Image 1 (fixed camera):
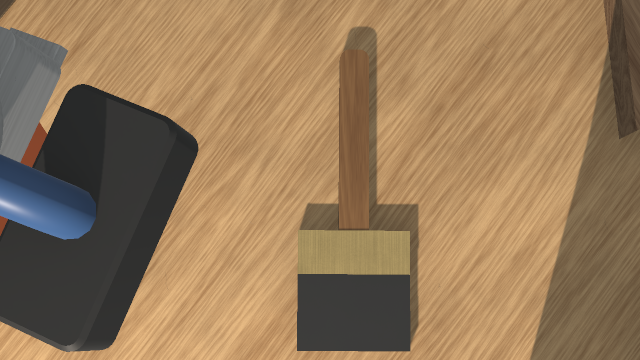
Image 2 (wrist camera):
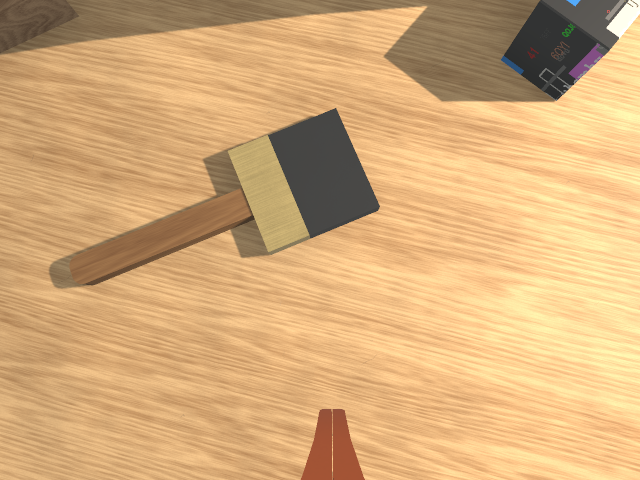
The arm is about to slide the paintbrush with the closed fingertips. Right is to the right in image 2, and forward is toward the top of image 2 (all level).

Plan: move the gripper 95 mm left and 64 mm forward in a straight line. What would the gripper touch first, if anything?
Nothing
